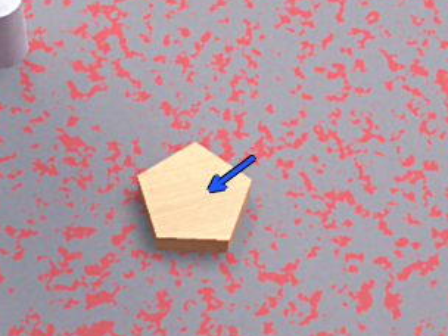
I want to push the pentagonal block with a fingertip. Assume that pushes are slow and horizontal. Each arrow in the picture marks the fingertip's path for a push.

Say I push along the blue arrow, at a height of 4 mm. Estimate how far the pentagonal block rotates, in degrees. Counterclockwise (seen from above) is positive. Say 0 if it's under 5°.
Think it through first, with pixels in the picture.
The push goes from (252, 158) to (211, 189).
In the picture, it goes mostly left.
The center of mass is at (193, 201).
The push's line passes through the center of mass.
Pushing left, through the center of mass, slides it with almost no turn.
Answer: 0
